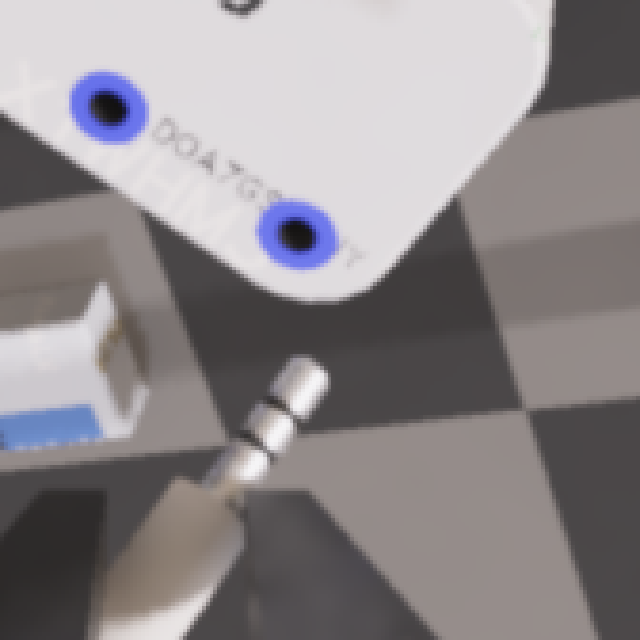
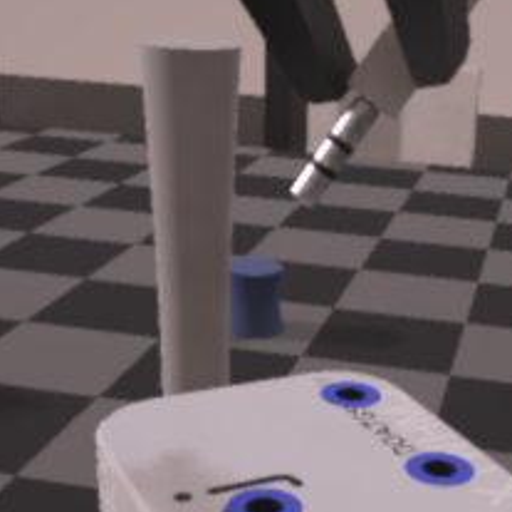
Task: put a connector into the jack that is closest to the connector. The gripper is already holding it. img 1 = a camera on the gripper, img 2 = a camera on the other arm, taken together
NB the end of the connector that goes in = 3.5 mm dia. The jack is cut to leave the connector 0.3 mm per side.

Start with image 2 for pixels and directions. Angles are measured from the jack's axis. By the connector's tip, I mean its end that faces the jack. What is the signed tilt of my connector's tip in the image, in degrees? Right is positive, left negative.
-33.3°

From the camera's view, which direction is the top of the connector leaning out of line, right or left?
Right

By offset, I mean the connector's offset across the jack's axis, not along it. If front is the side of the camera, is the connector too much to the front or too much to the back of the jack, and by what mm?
Too much to the front, 1.0 mm.

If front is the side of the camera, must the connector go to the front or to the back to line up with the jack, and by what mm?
To the back, 1.0 mm.

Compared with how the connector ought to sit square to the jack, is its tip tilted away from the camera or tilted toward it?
Toward it

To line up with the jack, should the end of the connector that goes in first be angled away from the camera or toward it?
away

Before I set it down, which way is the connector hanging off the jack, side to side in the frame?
Left
